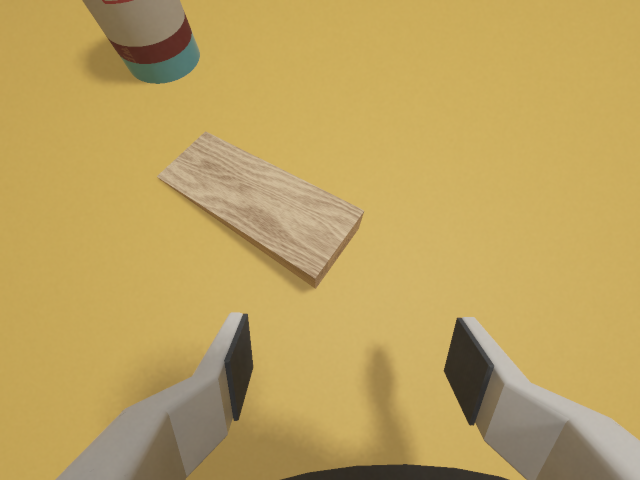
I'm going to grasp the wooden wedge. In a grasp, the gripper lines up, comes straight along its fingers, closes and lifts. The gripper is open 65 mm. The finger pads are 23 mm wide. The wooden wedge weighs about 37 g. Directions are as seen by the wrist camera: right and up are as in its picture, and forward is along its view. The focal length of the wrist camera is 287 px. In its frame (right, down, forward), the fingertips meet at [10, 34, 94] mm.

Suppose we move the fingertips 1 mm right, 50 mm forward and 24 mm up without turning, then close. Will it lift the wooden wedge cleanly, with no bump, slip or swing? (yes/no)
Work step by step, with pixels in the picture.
Open fingertips: [276, 257] and [405, 259]
Their height above the table: 11 mm
Way in: a finger hits the wooden wedge at [273, 251].
Answer: no

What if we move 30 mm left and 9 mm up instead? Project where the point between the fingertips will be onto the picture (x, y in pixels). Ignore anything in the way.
[257, 315]

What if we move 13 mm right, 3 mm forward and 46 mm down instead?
[387, 476]

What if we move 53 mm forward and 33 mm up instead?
[339, 241]
